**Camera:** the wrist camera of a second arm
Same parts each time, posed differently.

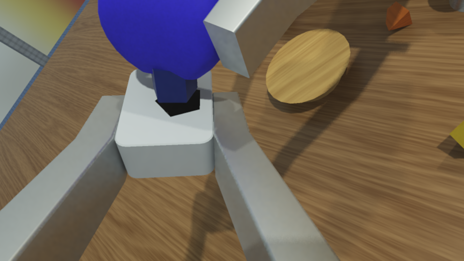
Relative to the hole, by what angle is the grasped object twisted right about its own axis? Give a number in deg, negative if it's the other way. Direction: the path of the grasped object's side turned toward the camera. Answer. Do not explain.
-20.2

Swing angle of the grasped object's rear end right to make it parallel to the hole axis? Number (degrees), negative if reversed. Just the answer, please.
-2.2

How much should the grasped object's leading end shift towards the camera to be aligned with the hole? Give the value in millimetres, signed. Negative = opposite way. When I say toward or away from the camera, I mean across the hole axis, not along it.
2.3
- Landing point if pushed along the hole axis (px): [175, 96]
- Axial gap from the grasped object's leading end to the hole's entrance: 1.8 mm

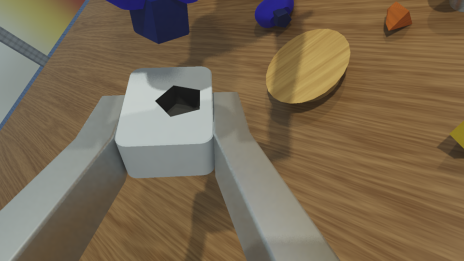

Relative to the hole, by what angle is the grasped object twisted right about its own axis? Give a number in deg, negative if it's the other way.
12.7

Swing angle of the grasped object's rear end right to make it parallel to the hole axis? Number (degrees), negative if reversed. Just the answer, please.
-0.4
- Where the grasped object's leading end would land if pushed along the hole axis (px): [174, 100]
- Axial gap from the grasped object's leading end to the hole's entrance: 28.1 mm

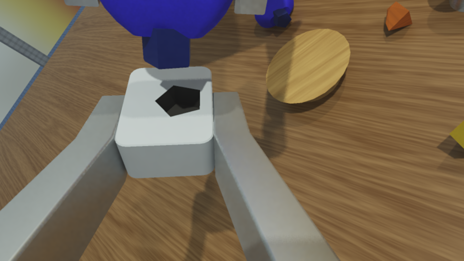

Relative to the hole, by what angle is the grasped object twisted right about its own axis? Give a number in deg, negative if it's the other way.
0.0

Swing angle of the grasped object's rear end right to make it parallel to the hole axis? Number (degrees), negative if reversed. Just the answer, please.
-6.3

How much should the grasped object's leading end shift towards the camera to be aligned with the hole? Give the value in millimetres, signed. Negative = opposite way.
3.5
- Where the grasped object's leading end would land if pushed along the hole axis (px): [174, 94]
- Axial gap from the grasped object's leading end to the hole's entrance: 14.1 mm

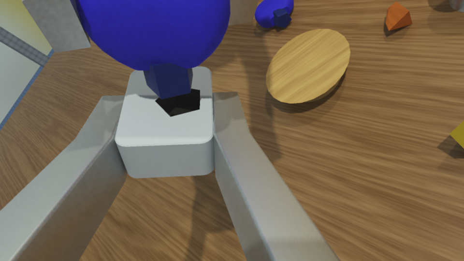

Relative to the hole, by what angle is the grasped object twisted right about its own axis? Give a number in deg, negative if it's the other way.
-2.8

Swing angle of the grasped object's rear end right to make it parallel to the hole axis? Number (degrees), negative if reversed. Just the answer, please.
2.1

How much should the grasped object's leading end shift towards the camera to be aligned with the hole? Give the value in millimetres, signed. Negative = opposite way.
-1.3
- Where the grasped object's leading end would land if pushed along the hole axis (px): [174, 103]
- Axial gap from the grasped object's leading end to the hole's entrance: 7.9 mm

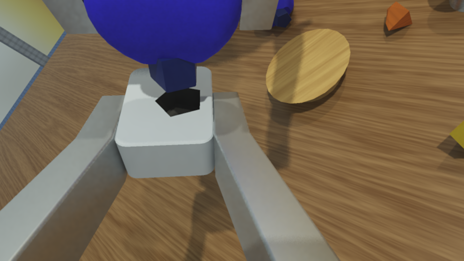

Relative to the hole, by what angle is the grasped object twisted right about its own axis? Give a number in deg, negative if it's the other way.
0.0

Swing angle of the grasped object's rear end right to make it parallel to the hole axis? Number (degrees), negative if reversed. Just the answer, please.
-0.4

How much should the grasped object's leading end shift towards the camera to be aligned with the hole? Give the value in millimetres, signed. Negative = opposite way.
0.1
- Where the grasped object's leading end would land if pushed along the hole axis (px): [179, 100]
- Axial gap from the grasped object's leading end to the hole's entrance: 9.9 mm

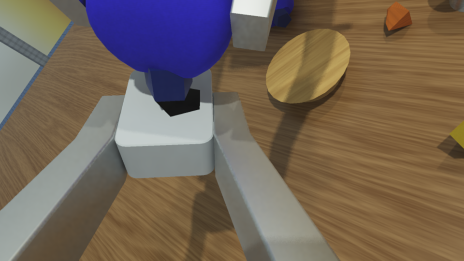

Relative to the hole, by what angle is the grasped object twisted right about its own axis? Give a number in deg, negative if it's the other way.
-13.3

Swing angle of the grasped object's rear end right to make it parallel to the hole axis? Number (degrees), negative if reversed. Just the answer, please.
-3.0
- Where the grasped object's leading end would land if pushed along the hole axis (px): [171, 100]
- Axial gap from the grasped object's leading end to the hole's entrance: 5.3 mm

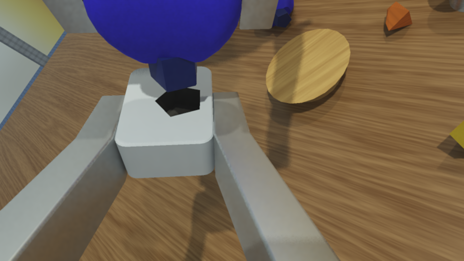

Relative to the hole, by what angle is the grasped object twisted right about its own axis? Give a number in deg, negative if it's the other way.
0.0

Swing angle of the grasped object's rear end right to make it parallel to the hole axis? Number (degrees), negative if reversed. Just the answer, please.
0.0

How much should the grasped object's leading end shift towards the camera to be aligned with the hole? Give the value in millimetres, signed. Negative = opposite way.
0.0
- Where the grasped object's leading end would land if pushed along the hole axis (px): [179, 100]
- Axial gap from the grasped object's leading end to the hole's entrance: 10.3 mm

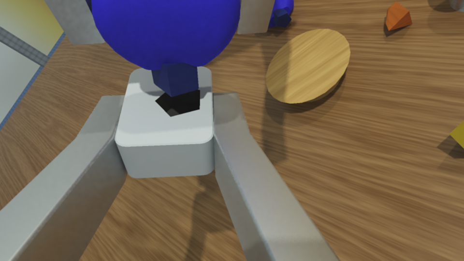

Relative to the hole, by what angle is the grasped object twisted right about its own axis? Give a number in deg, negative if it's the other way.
4.8

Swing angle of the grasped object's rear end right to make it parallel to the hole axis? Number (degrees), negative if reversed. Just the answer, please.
-0.3

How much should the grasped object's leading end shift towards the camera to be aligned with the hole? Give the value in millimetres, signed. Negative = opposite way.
2.4
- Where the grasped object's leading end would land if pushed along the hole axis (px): [180, 95]
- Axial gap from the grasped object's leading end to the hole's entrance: 5.8 mm
